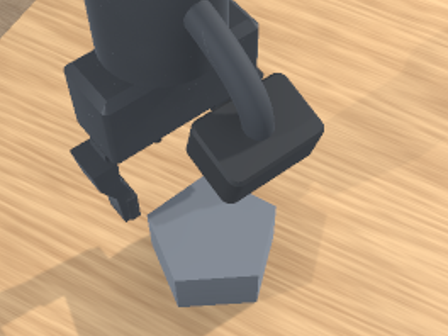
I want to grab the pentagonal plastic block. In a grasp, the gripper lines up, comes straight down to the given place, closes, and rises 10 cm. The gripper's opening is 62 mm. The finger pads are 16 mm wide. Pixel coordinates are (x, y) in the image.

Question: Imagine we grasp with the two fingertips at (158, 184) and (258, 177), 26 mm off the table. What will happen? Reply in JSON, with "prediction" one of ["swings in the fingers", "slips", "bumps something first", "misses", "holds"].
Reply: {"prediction": "slips"}
